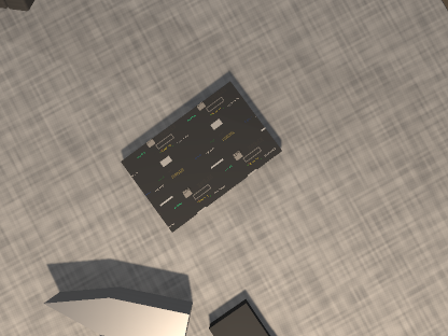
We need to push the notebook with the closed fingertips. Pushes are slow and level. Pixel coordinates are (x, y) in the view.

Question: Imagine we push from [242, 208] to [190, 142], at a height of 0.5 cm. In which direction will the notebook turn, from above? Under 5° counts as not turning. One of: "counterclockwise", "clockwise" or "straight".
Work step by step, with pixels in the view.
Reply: In the view, it goes mostly up.
The center of mass is at [202, 156].
The push's line passes through the center of mass.
Pushing up, through the center of mass, slides it with almost no turn.
Answer: straight
